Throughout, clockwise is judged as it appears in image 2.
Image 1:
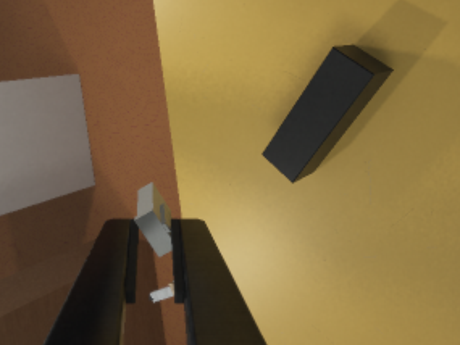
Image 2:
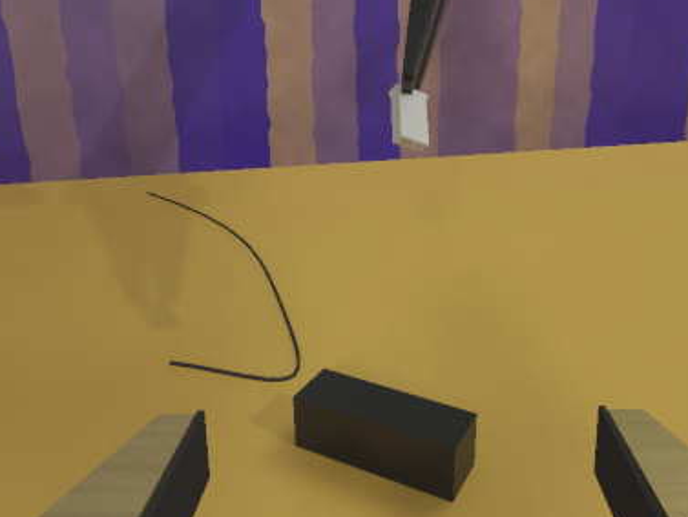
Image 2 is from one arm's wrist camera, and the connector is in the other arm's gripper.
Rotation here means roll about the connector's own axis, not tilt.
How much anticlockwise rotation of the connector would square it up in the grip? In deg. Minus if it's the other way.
31
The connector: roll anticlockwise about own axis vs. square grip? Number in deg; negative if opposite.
-31
